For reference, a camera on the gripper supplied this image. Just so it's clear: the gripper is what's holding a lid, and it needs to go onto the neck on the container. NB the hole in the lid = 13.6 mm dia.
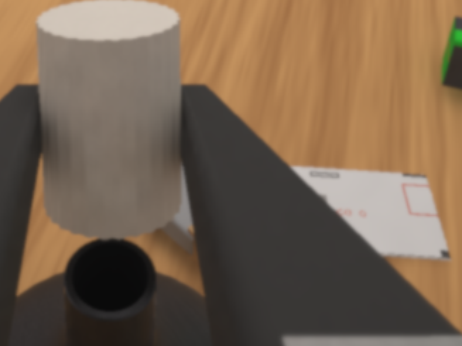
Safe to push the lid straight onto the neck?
No. Tilt the lid's upper end 23° toward the viewer, pivoting on its bottom. Move the lid 6.3 mm toward the viewer. Then push it straight on.

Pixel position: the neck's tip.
(110, 276)

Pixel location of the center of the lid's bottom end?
(112, 201)

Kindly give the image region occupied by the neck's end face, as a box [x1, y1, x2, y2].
[63, 235, 157, 320]

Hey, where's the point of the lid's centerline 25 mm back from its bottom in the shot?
(108, 25)

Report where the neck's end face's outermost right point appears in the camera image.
(156, 276)

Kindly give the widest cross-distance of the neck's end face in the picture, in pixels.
94 px

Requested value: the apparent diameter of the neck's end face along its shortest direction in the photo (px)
84 px

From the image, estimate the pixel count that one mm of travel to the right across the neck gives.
7.4

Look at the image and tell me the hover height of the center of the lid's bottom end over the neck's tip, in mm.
7.5 mm

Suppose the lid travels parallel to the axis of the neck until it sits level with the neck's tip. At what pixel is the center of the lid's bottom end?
(112, 236)

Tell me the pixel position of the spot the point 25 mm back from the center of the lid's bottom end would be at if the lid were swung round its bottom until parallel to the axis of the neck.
(113, 64)

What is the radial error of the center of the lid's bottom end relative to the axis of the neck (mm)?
6.3 mm
